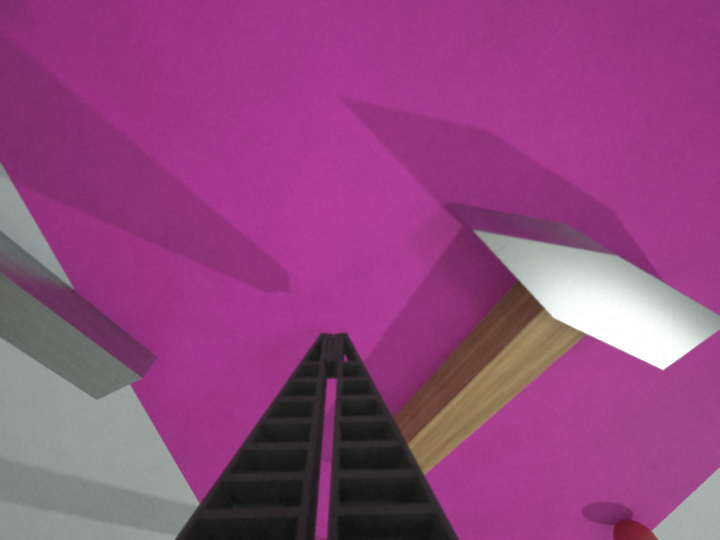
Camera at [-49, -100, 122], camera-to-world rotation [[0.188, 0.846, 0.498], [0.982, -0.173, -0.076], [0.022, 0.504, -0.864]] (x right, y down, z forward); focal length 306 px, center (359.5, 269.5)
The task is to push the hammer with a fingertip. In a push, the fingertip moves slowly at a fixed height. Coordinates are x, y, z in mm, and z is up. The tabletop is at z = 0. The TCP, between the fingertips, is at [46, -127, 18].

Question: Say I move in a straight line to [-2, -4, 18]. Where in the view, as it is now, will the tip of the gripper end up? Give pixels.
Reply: [651, 185]

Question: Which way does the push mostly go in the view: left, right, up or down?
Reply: right

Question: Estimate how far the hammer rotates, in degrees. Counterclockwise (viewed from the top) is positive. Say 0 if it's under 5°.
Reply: -50
